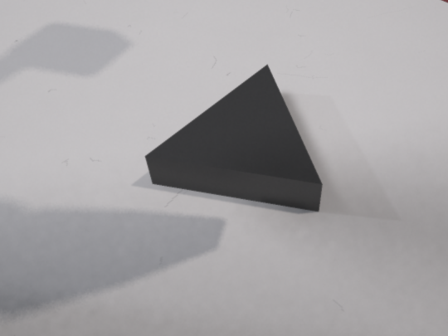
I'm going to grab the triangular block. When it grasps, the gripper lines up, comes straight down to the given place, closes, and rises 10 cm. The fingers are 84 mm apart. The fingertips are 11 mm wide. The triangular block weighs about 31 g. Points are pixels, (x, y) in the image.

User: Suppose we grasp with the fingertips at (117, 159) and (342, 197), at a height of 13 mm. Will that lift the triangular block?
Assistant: Yes
